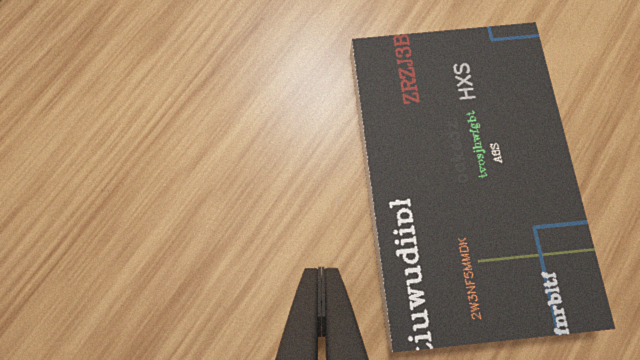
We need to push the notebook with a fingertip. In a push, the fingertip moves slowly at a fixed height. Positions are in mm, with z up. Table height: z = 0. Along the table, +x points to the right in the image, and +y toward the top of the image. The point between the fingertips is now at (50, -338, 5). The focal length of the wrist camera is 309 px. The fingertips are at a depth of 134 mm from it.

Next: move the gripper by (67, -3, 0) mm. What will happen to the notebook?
It slides, and turns counterclockwise by about 25° (seen from above).

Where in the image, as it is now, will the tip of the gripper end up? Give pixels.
(475, 285)

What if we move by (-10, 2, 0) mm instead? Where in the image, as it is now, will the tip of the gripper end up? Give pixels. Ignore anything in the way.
(298, 272)

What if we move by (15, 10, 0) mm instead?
(355, 253)

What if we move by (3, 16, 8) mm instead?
(328, 239)

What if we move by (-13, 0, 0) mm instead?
(291, 276)

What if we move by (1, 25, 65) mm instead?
(325, 203)
